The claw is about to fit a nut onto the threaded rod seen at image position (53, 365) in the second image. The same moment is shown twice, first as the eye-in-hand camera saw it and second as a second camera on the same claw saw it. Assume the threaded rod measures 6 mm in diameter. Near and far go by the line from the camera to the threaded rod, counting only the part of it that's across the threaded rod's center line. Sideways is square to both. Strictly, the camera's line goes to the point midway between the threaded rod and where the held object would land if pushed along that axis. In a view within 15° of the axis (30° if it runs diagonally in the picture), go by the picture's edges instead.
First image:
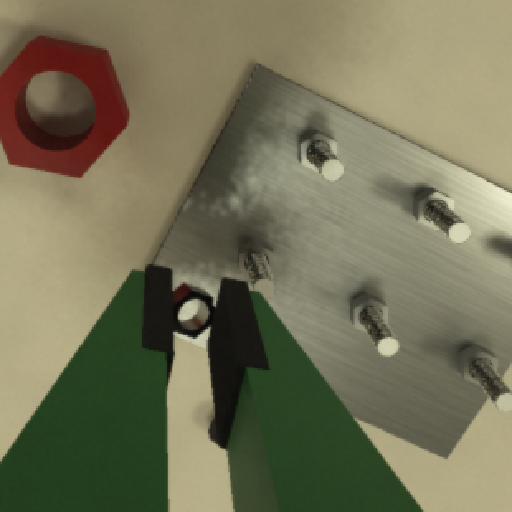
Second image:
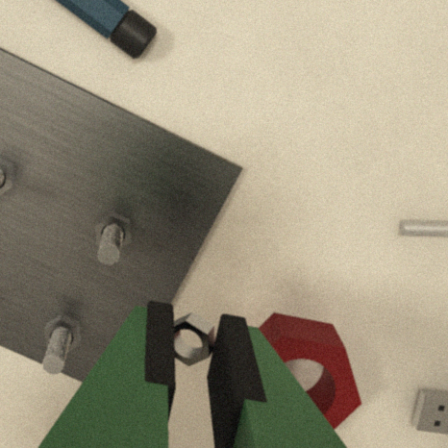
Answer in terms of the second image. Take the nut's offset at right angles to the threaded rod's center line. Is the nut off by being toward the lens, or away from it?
Toward the lens, 28 mm.
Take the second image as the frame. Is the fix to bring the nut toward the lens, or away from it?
Away from the lens, 28 mm.
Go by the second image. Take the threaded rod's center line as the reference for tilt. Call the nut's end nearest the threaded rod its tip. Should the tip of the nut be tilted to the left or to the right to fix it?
The tip should be tilted to the left.
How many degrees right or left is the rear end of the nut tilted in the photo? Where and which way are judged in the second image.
20° left.
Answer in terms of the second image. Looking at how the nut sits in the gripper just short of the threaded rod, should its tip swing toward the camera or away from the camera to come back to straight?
Its tip should swing 6° away from the camera.
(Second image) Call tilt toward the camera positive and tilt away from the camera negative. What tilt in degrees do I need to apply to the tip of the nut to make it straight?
-6°
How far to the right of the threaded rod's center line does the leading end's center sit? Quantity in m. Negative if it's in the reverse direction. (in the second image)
0.033
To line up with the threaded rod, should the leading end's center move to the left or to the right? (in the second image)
left
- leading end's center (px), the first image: [184, 306]
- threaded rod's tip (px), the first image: [332, 170]
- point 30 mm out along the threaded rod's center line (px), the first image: [362, 207]
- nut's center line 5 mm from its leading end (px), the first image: [193, 314]
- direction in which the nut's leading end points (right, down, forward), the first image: [-0.35, -0.20, 0.91]
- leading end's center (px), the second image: [194, 333]
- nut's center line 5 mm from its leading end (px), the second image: [187, 343]
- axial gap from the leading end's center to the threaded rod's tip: 0.030 m
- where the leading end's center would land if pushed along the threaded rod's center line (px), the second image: [190, 286]
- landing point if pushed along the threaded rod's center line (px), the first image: [181, 256]
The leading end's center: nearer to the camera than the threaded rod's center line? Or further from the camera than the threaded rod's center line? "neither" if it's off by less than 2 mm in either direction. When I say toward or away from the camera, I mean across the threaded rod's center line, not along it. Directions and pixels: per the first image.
further
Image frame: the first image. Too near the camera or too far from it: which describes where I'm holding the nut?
Too far from it.
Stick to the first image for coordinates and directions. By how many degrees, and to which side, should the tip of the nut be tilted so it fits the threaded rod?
20° to the right
